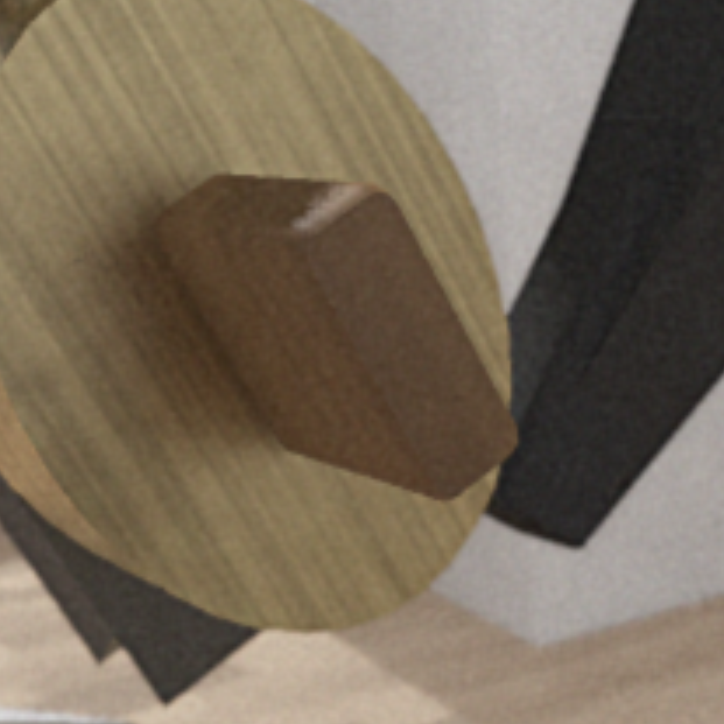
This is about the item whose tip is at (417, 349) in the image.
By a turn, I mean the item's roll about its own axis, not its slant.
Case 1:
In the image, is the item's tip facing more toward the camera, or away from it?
toward

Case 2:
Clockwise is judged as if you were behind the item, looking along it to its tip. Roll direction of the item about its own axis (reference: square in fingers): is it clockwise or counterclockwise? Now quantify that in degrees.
29° counterclockwise

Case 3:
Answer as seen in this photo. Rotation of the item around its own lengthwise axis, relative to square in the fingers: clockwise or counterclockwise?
clockwise
